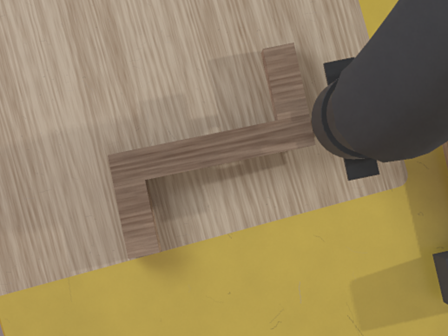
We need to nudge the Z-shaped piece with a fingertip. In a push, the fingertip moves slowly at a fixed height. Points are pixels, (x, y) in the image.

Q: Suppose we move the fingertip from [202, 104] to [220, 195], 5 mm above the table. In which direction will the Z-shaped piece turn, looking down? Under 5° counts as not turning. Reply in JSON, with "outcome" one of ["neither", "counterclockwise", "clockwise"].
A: {"outcome": "neither"}
